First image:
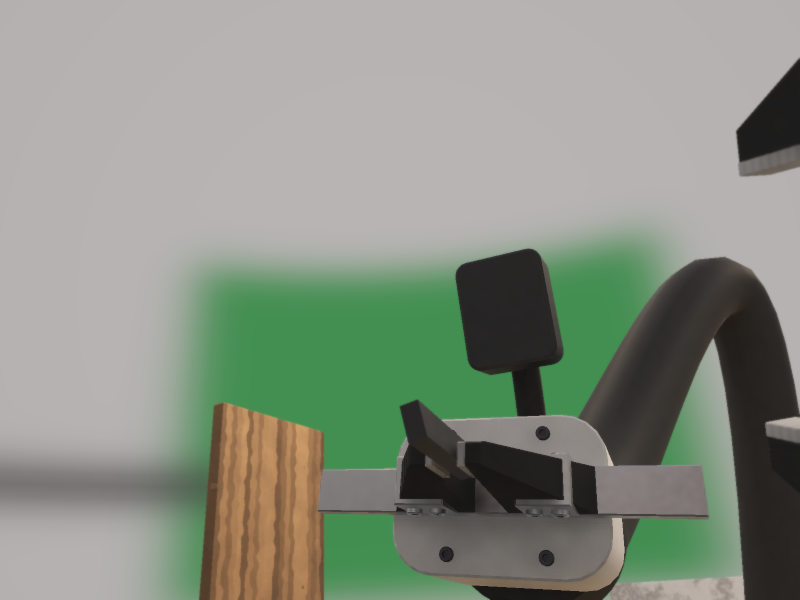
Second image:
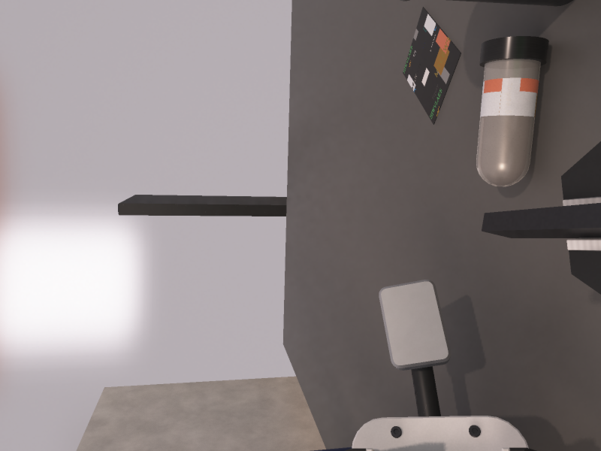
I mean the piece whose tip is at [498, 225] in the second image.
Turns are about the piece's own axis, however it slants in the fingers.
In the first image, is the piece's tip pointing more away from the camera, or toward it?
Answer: toward

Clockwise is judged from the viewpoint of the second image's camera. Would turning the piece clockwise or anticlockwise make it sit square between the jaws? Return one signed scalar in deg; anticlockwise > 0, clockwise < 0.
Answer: +18

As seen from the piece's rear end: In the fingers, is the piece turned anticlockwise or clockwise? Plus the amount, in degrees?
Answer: clockwise, 18 deg

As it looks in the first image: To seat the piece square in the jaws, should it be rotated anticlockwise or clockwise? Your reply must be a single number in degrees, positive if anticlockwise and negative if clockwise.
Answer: -18
